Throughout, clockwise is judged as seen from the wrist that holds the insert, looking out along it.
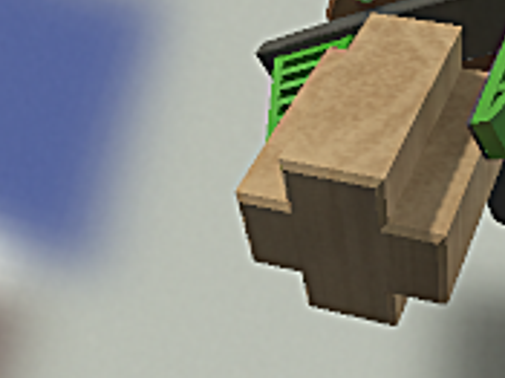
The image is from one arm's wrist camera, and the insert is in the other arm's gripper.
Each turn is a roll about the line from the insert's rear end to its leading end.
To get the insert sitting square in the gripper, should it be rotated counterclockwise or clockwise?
clockwise
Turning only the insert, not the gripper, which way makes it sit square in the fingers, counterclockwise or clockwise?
clockwise
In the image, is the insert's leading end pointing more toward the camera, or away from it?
toward
